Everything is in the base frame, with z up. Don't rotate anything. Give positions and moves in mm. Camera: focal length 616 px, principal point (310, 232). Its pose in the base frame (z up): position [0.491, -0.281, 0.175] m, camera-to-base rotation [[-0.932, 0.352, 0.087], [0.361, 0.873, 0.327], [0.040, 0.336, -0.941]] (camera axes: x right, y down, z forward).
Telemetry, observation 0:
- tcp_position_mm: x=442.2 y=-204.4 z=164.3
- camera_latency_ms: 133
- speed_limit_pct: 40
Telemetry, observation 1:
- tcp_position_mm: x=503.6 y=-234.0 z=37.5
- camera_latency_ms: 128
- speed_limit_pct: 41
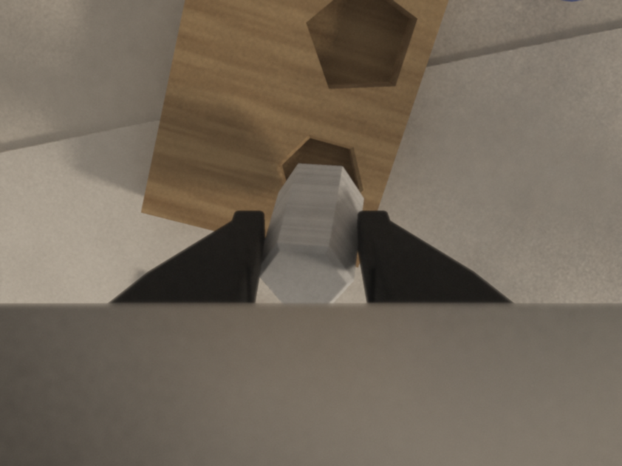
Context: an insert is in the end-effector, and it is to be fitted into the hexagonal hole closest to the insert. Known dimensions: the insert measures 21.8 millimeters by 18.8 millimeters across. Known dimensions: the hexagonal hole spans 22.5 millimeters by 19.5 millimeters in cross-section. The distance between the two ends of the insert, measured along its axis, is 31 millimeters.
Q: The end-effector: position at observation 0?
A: x=442.2 y=-204.4 z=164.3
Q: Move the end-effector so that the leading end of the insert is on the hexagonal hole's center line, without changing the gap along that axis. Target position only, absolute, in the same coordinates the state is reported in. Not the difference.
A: x=503.1 y=-234.7 z=37.5
